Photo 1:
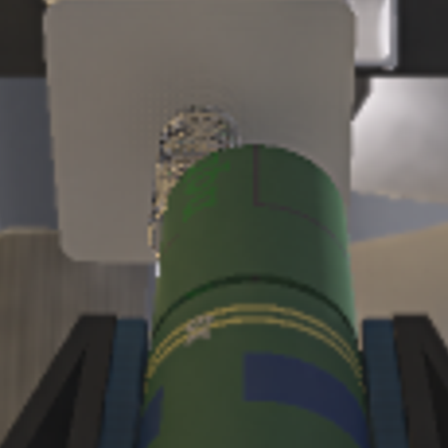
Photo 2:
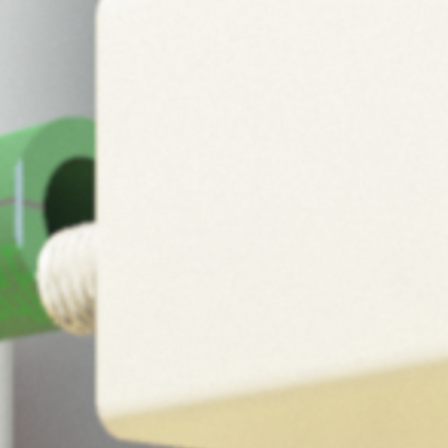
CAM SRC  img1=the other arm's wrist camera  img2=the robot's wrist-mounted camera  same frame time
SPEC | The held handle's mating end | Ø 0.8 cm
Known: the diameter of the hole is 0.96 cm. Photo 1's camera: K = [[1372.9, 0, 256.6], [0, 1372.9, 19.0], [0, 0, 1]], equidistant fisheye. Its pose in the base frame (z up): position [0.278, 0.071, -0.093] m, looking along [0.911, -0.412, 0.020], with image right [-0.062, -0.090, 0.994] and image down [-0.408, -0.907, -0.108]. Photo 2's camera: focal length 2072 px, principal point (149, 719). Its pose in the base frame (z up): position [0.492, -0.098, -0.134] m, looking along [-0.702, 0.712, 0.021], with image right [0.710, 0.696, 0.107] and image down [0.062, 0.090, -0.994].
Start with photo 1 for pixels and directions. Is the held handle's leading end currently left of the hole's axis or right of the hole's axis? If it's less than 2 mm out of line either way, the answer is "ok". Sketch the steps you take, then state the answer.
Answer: Leading end at (194, 238), hole at (254, 223)
Gap along the axis ≈ 0.2 mm
Pushed straight in, it lands at (194, 239)
Its miss has a component of 60.0 px left
Scale that way ≈ 11.75 px/mm
Offset = 60.0 / 11.75 = 5.1 mm
Final answer: left

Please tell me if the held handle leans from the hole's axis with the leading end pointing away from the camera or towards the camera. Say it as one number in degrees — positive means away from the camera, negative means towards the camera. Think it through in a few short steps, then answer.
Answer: Leading end at (194, 238)
30 mm back along its center line: (205, 80)
If it were straight, that would be at (205, 80)
The difference has a component of 0.0 px away from the camera
At about 8.5 px/mm, that's 0.0 / 8.5 = 0.0 mm
Its rear end leans asin(0.0 / 30) = 0° that way
Final answer: 0

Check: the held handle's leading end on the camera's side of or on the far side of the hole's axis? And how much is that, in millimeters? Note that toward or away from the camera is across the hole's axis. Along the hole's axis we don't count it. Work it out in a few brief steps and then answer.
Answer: Leading end at (194, 238), hole at (254, 223)
Gap along the axis ≈ 0.2 mm
Pushed straight in, it lands at (194, 239)
Its miss has a component of 18.7 px away from the camera
Scale that way ≈ 9.78 px/mm
Offset = 18.7 / 9.78 = 1.9 mm
Final answer: far side, 1.9 mm
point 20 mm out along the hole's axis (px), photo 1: (254, 111)
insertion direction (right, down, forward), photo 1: [0.00, 0.41, -0.91]
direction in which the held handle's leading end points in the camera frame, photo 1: [0.00, 0.41, -0.91]
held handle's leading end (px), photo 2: (74, 283)
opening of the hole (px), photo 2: (89, 219)
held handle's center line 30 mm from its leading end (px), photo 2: (392, 216)
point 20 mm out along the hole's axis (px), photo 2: (290, 170)
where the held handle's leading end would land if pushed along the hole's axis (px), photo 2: (72, 284)
